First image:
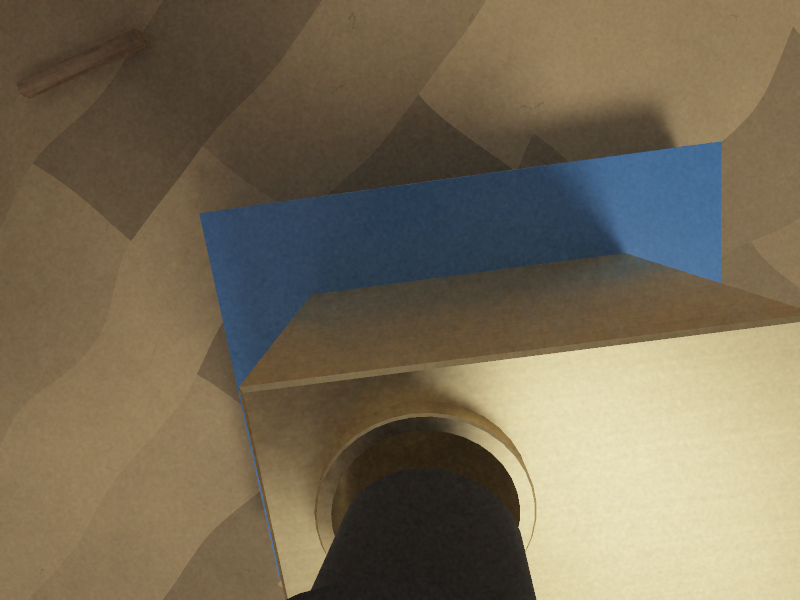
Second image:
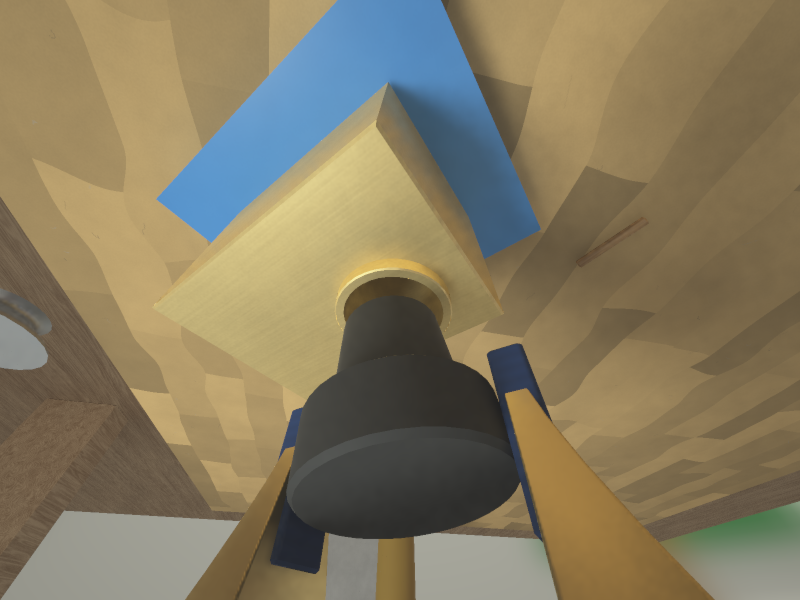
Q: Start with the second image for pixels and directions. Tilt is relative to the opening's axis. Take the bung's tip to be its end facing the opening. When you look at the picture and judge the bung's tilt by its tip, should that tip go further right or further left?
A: The tip should go further right.
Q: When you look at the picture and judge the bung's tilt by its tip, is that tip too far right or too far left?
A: The tip is too far left.
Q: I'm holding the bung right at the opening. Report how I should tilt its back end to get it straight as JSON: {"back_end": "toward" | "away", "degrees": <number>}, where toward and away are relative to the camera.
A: {"back_end": "away", "degrees": 5}
